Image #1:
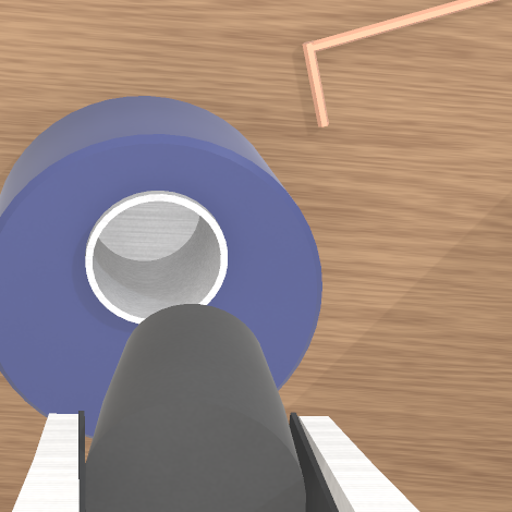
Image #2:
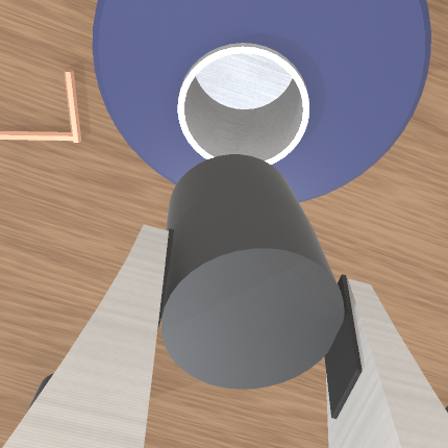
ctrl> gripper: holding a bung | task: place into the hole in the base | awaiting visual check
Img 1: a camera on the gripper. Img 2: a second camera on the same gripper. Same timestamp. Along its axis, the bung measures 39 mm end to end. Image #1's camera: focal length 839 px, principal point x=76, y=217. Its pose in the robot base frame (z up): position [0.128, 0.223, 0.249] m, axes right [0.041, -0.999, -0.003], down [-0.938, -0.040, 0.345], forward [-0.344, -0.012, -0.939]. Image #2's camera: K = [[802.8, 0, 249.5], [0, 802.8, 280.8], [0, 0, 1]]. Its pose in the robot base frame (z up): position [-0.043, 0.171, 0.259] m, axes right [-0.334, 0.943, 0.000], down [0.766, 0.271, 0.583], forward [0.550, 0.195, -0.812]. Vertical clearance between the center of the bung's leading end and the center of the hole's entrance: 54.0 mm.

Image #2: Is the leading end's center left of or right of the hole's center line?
left
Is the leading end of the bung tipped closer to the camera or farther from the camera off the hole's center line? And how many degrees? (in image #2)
closer, 1.9°
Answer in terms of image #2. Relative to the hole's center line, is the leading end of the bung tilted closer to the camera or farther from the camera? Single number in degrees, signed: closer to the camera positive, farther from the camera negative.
1.9
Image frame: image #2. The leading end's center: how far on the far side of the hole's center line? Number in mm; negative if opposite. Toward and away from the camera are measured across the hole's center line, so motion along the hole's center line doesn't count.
-0.2
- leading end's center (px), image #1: x=192, y=367
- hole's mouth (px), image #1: x=156, y=261
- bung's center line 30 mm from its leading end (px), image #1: x=192, y=461
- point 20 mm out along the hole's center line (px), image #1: x=164, y=295
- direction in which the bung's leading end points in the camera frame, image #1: [0.13, -0.34, 0.93]
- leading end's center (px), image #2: x=231, y=209
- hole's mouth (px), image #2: x=243, y=111
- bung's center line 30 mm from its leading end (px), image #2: x=247, y=293
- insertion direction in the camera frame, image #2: [0.00, -0.58, 0.81]
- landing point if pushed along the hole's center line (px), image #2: x=234, y=110
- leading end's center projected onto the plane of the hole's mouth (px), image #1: x=165, y=260
